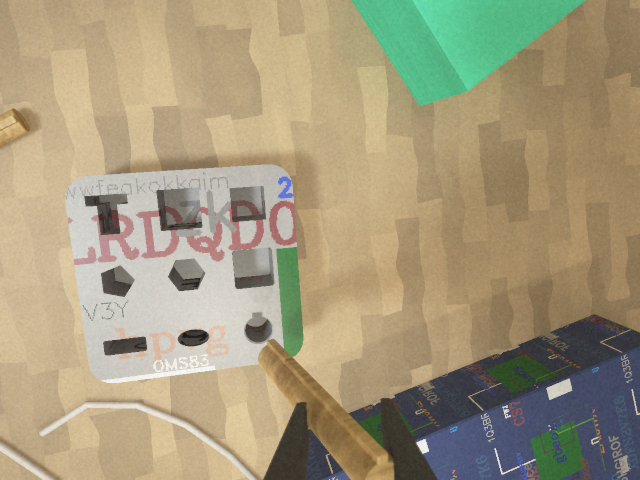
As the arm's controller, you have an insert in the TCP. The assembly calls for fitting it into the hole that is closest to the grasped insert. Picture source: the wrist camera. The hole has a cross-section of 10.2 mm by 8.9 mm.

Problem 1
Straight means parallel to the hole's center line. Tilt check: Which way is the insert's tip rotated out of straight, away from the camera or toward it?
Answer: The tip is rotated 4° toward the camera.
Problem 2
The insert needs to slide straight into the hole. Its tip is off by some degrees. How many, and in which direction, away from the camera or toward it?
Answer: 4 degrees, toward the camera.
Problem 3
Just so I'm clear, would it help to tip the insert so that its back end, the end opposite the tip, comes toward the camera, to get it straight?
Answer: Yes
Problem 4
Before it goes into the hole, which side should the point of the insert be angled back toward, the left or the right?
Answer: It should be angled back toward the right.
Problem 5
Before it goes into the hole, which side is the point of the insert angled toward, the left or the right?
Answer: It's angled toward the left.
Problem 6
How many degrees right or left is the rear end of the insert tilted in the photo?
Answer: 13° right.
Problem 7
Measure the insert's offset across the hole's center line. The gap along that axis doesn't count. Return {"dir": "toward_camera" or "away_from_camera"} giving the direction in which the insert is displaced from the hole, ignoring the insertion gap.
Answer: {"dir": "away_from_camera"}
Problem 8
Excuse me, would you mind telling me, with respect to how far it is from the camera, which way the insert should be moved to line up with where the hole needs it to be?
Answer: Nearer the camera
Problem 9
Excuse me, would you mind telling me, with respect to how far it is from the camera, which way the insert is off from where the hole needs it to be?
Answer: Too far from the camera
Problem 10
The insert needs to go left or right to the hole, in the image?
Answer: Left
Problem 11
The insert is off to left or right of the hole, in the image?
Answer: Right
